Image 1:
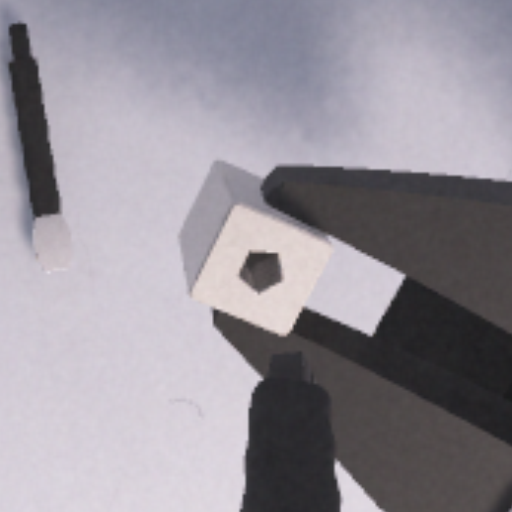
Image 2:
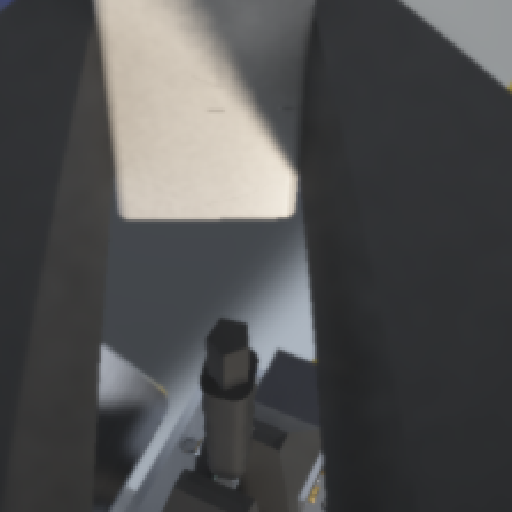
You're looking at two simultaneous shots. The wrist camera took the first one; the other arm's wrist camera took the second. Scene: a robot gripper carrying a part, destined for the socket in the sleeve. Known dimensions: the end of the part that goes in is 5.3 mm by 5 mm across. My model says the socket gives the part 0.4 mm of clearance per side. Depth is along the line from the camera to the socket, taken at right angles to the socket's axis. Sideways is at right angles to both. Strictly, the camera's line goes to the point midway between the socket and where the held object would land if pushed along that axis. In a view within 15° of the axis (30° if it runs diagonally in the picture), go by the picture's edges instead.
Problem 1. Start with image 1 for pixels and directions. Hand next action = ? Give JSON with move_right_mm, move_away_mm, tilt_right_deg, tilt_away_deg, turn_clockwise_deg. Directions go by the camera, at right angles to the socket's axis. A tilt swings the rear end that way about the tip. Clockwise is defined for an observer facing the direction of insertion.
{"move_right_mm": 1.2, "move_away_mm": -2.3, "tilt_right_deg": 7, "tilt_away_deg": 5, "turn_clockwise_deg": 15}
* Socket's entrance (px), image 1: (261, 270)
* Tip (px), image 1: (289, 371)
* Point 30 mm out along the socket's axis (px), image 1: (295, 354)
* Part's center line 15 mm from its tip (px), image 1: (289, 426)
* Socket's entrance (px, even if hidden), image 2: (205, 158)
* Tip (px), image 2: (229, 336)
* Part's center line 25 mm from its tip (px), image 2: (229, 404)
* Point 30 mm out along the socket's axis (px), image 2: (207, 337)
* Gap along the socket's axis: 28 mm
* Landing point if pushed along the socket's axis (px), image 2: (233, 164)
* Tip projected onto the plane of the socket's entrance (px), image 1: (258, 288)
